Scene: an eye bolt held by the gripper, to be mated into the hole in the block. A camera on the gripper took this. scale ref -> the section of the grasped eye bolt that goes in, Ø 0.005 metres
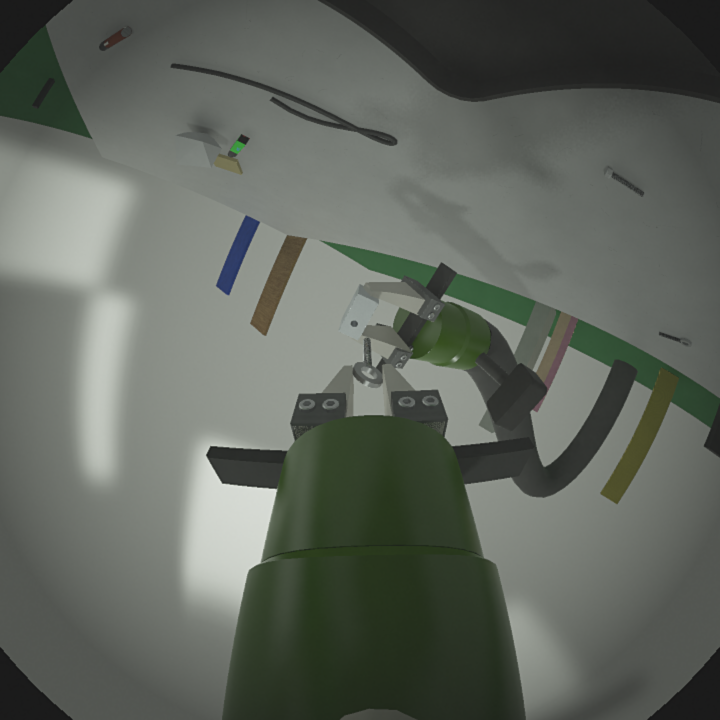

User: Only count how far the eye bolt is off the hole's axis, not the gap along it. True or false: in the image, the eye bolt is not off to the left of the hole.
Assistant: True

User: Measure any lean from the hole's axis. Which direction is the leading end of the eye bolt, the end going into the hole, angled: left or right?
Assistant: left

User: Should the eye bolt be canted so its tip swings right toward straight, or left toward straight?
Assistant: Right

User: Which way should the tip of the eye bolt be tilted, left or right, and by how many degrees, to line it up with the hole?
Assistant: Right, 2 degrees
